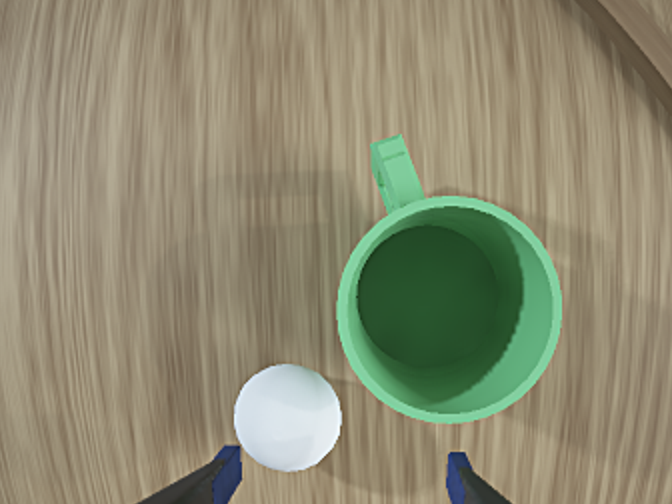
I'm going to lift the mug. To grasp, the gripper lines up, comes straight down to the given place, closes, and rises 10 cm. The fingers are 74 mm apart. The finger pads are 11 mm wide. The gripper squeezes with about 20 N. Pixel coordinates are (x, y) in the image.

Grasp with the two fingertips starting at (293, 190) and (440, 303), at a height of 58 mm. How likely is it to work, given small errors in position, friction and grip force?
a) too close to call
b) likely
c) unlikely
b
